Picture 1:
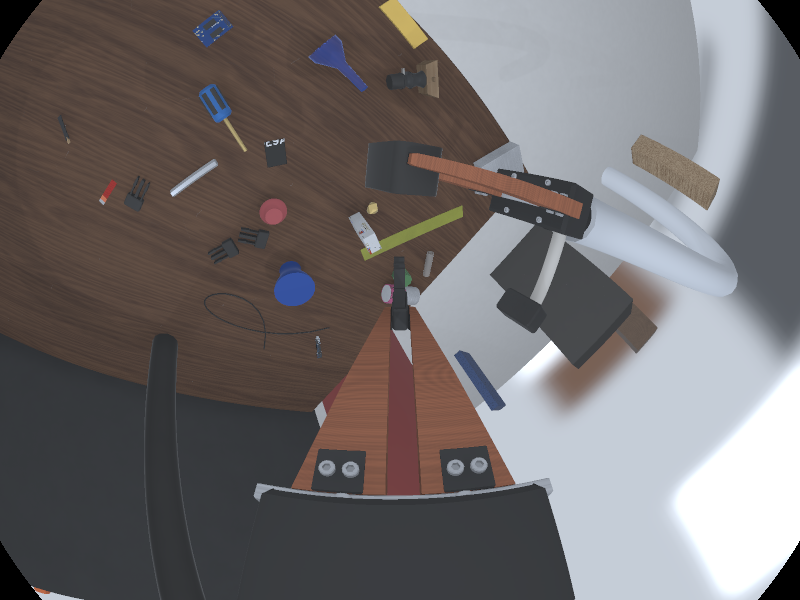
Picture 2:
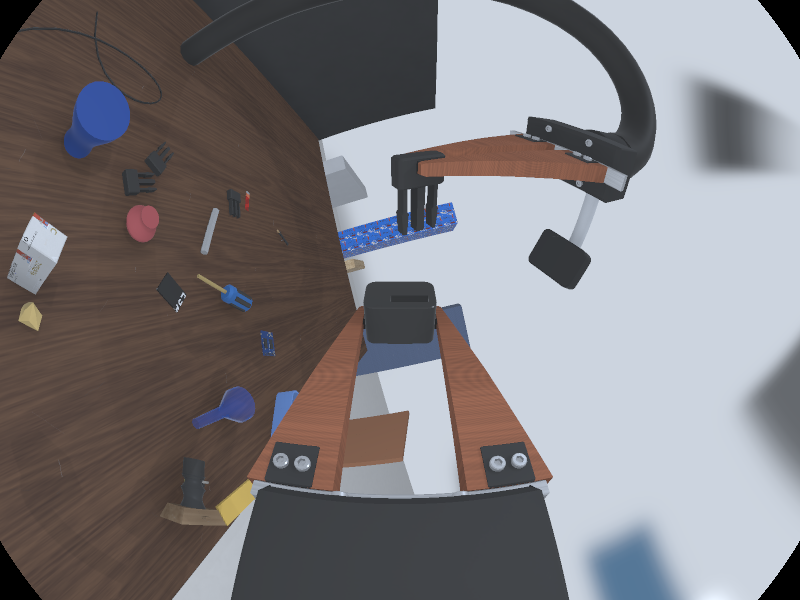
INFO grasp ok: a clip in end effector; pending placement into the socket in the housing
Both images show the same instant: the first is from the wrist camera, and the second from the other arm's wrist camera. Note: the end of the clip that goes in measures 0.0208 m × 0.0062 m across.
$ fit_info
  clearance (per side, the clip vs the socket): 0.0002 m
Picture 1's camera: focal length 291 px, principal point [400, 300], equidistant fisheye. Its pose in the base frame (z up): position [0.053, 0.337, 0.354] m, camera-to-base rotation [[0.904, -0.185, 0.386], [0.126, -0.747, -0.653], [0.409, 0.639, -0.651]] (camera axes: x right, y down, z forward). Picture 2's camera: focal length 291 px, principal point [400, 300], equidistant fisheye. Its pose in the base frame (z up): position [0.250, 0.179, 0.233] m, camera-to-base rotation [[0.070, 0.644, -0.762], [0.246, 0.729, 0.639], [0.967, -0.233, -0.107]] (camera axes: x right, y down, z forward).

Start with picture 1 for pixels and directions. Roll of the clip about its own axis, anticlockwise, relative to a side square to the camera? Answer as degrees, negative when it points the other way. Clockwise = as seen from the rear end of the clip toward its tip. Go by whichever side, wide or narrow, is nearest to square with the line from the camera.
0
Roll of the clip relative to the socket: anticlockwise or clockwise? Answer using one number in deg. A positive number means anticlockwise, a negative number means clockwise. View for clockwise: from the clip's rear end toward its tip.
29
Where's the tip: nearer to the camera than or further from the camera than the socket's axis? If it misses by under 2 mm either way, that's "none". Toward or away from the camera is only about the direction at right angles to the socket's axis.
nearer
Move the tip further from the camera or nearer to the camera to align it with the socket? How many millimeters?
5.2 mm further
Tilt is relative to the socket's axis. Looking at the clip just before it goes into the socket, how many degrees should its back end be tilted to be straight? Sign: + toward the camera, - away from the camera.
+5°
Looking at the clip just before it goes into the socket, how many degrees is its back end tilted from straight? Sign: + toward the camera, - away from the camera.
-5°
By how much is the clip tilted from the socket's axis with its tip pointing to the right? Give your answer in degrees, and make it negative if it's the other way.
-7
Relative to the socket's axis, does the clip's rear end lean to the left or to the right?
right
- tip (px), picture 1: [399, 262]
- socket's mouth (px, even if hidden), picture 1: [411, 192]
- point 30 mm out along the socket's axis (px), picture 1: [405, 244]
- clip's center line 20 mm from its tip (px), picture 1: [399, 293]
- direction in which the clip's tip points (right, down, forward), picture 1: [-0.02, -0.87, -0.50]
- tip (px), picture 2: [416, 228]
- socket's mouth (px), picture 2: [409, 298]
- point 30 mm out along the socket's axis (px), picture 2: [410, 249]
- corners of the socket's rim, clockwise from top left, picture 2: [390, 295], [428, 295], [429, 302], [390, 302]
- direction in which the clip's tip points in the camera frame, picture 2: [0.01, 0.73, 0.68]
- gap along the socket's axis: 39.4 mm
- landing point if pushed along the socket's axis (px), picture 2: [414, 293]
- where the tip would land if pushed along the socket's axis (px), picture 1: [406, 192]
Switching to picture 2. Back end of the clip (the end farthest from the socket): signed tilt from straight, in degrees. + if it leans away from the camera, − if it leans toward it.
-8°
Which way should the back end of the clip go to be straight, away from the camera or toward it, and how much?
Away from the camera, 8 degrees.
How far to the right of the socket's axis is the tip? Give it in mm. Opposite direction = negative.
2.9
